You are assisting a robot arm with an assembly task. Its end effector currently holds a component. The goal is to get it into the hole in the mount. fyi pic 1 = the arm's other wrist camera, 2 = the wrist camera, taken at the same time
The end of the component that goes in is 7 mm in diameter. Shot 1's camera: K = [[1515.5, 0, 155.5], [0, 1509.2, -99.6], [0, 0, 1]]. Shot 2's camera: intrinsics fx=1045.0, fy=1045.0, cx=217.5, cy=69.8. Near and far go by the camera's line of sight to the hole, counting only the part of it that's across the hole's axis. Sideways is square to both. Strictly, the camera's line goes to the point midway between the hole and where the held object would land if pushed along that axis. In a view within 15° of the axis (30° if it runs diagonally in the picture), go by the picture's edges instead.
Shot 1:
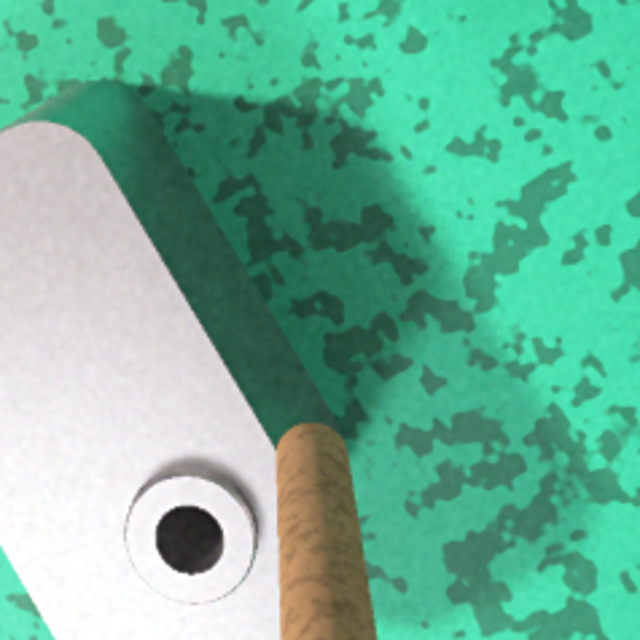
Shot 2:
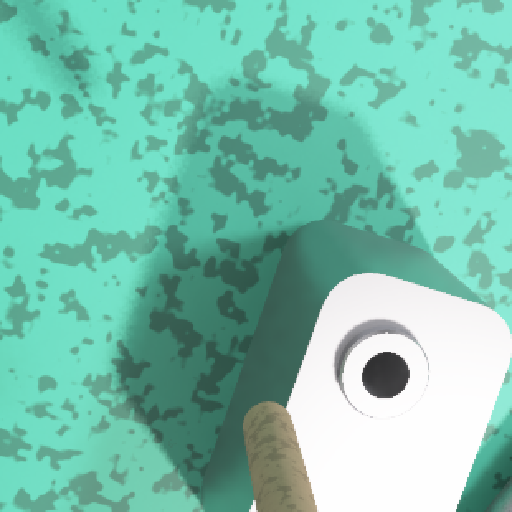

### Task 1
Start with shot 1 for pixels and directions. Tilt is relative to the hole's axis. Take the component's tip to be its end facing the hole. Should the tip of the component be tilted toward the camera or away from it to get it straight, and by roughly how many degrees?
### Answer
Toward the camera, 3°
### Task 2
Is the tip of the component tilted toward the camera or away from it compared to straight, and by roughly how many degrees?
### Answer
Away from the camera, 3°
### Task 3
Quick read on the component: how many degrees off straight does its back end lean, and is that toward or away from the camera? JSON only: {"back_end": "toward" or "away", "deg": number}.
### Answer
{"back_end": "toward", "deg": 3}
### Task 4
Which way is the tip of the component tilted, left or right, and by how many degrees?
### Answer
Left, 5 degrees
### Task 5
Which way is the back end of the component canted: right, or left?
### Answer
It's canted right.
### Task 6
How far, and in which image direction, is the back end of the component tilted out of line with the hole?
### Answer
5° to the right
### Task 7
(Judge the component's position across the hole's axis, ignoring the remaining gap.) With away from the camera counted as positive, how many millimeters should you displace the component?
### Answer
19.0 mm
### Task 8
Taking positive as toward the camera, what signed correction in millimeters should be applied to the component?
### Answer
-19.0 mm
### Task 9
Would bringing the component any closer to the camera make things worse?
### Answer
Yes
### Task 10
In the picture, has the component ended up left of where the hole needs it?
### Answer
No
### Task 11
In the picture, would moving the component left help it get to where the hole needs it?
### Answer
Yes
